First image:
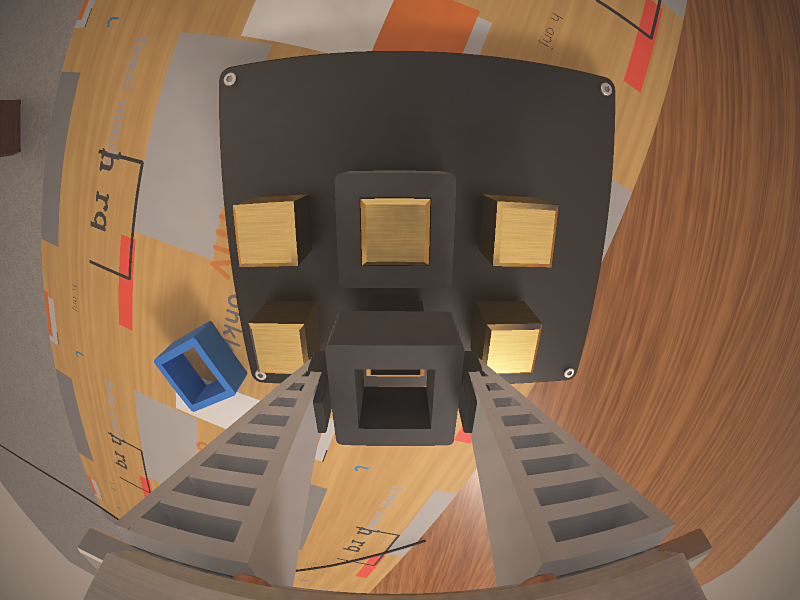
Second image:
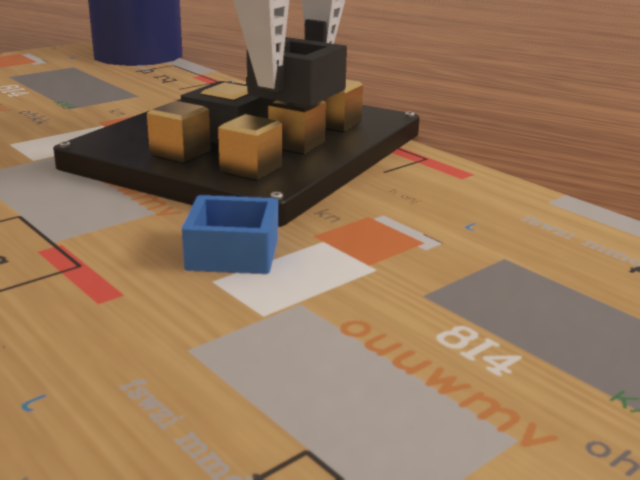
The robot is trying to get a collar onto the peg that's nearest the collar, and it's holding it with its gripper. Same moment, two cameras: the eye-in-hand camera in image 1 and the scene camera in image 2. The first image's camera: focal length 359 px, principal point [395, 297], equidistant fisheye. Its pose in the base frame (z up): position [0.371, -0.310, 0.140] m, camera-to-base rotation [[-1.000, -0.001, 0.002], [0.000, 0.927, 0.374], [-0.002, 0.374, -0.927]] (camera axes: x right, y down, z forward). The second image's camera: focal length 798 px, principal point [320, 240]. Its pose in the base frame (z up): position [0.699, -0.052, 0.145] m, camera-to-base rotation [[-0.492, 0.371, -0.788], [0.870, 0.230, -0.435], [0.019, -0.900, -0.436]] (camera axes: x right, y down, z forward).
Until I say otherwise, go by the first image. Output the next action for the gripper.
It's lined up and straight, so guide it straight on.

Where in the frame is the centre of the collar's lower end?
[395, 360]

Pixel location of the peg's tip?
[395, 354]

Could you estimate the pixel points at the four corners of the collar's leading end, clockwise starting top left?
[337, 310], [453, 310], [445, 402], [344, 402]

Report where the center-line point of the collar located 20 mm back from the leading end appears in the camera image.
[394, 398]

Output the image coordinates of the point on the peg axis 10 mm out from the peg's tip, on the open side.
[395, 370]

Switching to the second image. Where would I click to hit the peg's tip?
[297, 100]

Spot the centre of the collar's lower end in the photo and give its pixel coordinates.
[297, 92]

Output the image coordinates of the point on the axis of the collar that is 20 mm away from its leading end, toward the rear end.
[297, 50]

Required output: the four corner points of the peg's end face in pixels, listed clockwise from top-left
[272, 102], [291, 94], [321, 99], [303, 108]

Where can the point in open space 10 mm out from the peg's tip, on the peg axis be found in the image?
[297, 80]

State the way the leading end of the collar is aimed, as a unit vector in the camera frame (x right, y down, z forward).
[-0.02, 0.90, 0.44]

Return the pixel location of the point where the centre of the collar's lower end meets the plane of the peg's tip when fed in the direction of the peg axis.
[297, 100]

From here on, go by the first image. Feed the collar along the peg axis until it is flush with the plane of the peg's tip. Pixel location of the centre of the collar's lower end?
[395, 353]
